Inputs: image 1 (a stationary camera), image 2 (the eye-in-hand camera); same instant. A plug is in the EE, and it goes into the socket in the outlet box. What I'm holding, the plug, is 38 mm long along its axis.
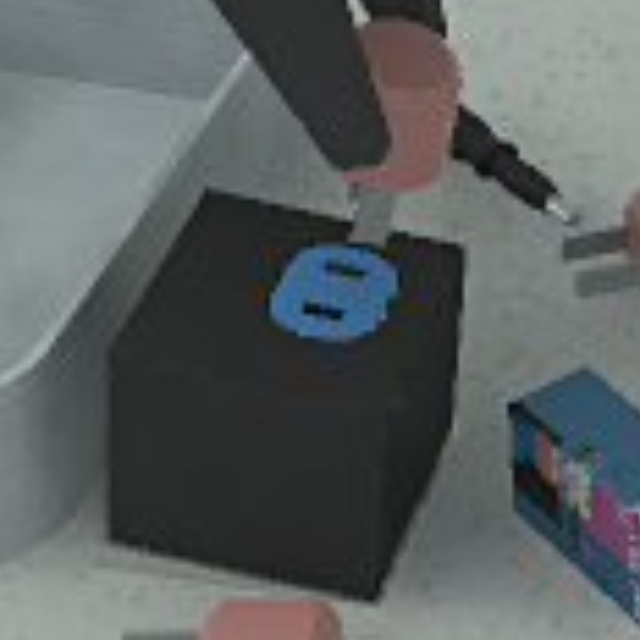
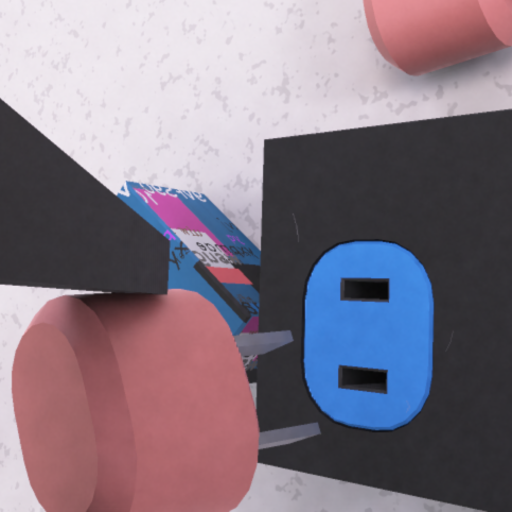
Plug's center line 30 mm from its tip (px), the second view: [111, 412]

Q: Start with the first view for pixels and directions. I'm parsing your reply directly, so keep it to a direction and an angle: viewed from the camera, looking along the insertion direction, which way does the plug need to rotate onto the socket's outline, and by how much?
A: clockwise 21°

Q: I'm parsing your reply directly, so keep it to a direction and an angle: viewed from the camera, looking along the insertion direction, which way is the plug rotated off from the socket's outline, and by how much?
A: counterclockwise 21°
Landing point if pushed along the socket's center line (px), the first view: [363, 270]

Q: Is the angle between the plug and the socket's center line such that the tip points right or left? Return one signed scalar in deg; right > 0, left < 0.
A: -7

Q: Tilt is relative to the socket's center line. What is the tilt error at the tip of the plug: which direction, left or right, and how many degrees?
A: Left, 7°
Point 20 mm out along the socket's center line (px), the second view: [273, 334]
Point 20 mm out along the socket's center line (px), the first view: [338, 206]

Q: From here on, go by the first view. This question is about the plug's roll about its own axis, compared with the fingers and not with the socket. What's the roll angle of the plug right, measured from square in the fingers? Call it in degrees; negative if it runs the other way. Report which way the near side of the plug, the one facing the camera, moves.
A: 21
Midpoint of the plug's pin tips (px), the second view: [291, 386]
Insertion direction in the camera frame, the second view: [0.76, 0.07, 0.65]
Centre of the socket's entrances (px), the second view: [363, 334]
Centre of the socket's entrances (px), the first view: [334, 290]
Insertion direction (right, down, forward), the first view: [-0.14, 0.82, 0.56]

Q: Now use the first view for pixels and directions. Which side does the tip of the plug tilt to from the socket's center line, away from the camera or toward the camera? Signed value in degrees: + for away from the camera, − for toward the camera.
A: -3

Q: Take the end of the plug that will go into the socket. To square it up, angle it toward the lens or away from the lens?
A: Away from the lens
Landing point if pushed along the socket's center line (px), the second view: [342, 383]
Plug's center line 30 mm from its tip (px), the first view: [394, 91]
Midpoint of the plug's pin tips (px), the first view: [365, 222]

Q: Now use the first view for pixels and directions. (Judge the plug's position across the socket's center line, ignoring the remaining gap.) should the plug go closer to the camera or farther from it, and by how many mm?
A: closer to the camera, 6.1 mm

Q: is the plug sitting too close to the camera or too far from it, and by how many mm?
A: too far from the camera, 6.1 mm

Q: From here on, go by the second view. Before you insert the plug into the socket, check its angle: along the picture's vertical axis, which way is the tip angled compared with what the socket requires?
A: Up

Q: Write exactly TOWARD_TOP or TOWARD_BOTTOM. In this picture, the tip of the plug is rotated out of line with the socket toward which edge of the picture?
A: TOWARD_TOP
